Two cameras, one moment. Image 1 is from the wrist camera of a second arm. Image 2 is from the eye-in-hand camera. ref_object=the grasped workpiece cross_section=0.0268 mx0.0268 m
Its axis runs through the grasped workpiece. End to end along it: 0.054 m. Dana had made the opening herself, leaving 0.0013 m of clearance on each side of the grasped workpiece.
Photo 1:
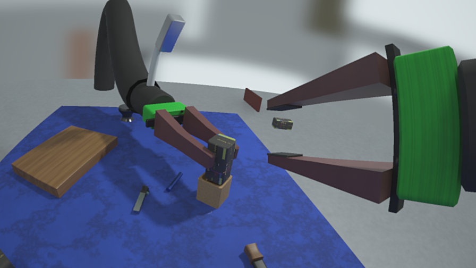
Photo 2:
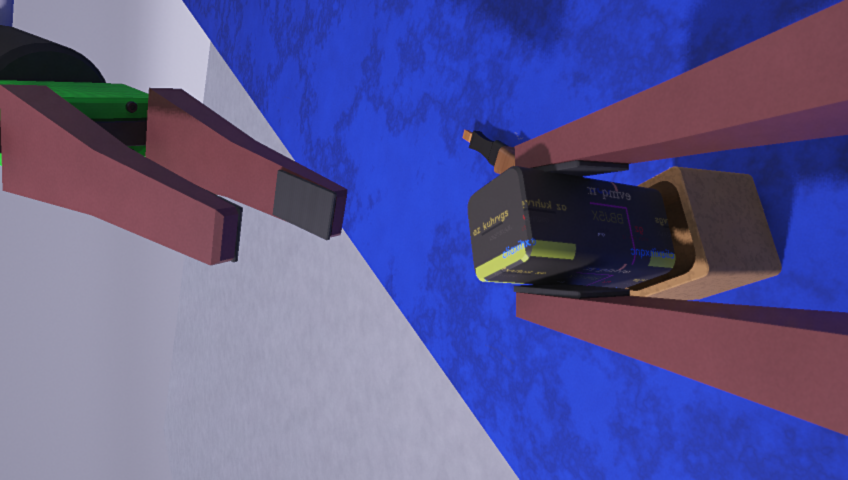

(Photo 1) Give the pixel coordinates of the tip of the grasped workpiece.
(217, 176)
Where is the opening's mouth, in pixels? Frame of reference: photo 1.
(215, 177)
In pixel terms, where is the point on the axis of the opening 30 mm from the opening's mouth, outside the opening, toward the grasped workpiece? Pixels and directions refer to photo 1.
(218, 157)
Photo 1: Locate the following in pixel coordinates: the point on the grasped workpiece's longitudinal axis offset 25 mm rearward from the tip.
(219, 160)
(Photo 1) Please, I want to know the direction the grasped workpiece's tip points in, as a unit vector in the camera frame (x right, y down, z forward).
[-0.15, 0.88, 0.45]
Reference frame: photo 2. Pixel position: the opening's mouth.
(648, 237)
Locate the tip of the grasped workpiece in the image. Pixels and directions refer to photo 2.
(636, 240)
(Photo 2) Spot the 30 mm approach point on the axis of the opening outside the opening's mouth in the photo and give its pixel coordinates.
(576, 235)
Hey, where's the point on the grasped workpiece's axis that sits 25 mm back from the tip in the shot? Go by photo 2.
(575, 233)
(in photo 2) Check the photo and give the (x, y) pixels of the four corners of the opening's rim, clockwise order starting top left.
(604, 210), (673, 174), (700, 268), (625, 295)
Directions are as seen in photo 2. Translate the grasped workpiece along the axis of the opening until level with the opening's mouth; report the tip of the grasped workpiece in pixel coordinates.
(641, 240)
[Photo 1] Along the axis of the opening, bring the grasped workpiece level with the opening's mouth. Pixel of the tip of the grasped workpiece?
(217, 177)
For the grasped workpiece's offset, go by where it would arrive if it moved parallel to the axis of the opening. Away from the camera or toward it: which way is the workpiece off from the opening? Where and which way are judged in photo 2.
away
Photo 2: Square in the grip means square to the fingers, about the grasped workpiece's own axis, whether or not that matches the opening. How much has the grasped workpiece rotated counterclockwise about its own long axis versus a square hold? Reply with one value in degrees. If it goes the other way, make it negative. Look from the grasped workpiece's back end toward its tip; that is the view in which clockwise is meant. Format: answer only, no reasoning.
18.4
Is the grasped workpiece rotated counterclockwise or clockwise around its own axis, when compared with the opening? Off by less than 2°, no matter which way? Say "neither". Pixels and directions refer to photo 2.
neither
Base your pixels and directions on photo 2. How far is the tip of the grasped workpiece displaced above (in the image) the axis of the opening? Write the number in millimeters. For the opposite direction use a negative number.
-1.0
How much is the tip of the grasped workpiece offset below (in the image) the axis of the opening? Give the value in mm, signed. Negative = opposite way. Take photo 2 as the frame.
1.0
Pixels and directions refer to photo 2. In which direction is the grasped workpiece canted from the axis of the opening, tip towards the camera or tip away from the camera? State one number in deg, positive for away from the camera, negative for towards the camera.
-1.5
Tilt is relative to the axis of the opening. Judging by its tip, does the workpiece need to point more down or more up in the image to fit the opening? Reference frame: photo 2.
up
